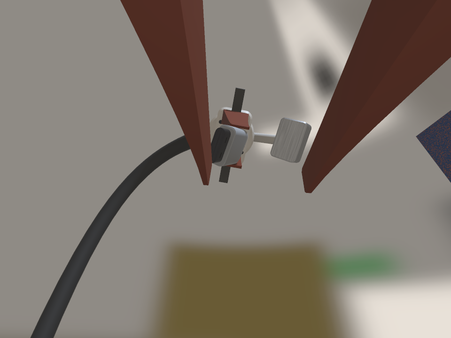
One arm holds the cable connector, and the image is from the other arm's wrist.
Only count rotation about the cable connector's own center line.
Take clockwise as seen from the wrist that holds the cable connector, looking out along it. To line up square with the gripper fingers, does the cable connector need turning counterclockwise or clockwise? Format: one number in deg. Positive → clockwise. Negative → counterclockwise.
10
